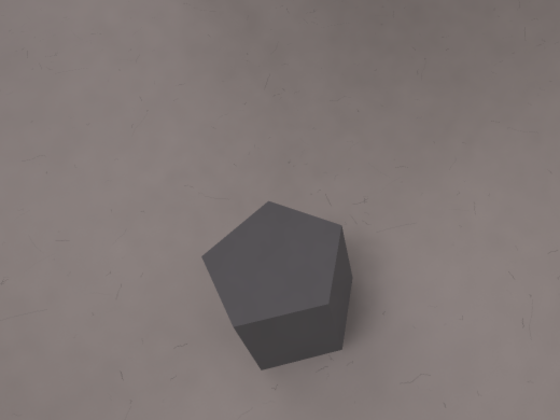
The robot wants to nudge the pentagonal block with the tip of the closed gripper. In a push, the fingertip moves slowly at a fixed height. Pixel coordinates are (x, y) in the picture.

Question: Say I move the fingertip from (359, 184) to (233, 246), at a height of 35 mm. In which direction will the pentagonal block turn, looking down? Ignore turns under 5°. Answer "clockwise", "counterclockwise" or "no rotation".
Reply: counterclockwise
